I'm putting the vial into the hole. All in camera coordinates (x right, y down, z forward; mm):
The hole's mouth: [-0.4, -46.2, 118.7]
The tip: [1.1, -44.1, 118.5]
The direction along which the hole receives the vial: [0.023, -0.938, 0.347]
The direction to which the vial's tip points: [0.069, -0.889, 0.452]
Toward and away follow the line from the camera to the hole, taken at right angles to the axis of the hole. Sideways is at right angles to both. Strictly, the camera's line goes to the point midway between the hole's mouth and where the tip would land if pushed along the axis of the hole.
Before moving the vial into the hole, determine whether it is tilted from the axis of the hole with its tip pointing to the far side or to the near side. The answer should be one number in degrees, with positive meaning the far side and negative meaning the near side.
7

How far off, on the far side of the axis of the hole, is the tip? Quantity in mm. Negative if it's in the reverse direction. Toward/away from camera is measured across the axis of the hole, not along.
1

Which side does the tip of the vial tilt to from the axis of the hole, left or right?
Right

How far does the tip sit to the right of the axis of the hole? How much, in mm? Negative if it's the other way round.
2
